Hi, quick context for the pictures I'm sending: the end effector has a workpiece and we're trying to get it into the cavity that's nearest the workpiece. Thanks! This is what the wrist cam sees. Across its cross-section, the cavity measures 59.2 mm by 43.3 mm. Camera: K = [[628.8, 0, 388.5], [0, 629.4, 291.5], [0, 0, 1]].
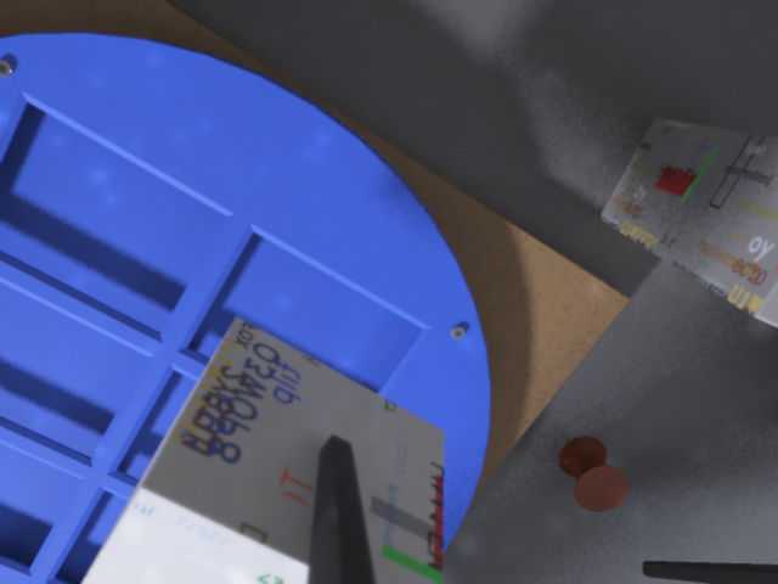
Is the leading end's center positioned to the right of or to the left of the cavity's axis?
Right

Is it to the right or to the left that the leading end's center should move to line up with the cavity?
Left

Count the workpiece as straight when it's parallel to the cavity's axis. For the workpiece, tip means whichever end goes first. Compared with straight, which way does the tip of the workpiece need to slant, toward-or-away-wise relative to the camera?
Away from the camera

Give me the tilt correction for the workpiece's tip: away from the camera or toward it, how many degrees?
Away from the camera, 11°

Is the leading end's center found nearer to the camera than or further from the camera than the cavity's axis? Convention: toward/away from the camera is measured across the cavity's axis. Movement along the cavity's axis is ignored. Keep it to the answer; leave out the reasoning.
Further

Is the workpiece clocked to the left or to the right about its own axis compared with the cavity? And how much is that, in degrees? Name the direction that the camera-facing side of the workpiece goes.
0°

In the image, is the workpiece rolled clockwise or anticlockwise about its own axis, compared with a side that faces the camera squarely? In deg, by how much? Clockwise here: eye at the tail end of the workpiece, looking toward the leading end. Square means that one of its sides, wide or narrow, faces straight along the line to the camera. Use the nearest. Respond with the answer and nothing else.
Clockwise, 16°

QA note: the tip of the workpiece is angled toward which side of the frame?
Right
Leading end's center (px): (304, 428)
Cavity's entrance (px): (305, 339)
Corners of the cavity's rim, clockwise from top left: (253, 232), (423, 330), (350, 434), (185, 349)
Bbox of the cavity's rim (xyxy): [185, 232, 423, 434]
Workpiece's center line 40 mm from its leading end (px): (262, 569)
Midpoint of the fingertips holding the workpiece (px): (277, 521)
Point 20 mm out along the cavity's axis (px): (299, 368)
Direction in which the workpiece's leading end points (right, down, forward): [0.09, -0.50, 0.86]
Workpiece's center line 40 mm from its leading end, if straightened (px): (286, 543)
